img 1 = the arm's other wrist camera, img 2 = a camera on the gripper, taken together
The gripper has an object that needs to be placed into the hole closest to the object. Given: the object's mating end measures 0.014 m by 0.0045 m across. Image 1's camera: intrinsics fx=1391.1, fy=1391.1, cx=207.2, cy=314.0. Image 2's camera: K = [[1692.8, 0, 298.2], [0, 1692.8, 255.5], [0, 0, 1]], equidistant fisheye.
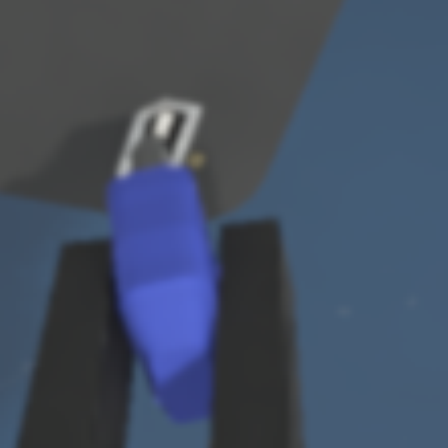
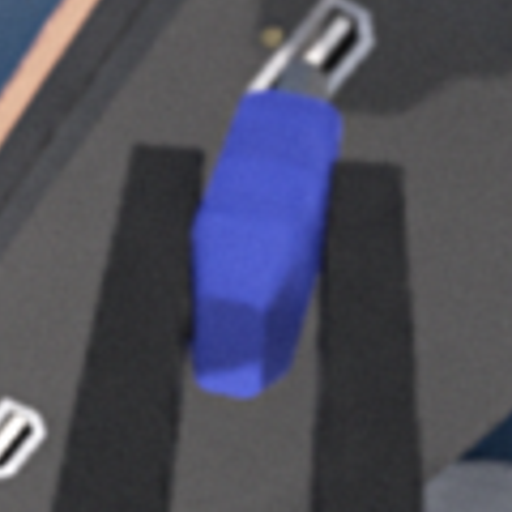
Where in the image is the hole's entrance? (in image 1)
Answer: (155, 150)

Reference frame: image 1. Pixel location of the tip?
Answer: (155, 178)

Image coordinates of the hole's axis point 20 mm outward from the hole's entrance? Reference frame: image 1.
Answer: (156, 267)

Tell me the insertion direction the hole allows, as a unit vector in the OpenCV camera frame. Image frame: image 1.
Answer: [-0.03, -0.75, 0.66]

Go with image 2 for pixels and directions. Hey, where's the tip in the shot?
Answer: (304, 112)

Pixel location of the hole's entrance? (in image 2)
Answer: (315, 60)

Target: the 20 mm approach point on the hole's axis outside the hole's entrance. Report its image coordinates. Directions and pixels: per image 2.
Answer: (295, 186)

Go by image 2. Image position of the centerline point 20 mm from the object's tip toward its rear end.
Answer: (261, 245)

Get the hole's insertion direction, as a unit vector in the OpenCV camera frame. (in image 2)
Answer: [0.10, -0.68, 0.72]

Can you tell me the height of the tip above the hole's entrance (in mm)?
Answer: 6.7 mm

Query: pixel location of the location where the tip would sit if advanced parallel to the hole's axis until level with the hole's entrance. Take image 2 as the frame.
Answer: (310, 72)

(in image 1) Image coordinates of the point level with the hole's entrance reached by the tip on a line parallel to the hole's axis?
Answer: (155, 140)

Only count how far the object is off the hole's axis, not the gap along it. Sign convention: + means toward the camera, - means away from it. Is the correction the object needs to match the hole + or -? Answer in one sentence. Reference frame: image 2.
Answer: The correction is +.

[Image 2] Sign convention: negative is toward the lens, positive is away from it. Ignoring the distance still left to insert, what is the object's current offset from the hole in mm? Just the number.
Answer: 1.6

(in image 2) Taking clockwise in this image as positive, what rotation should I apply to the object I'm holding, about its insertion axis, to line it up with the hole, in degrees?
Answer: +28°

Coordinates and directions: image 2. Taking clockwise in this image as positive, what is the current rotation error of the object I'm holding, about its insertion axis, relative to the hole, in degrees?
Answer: -28°
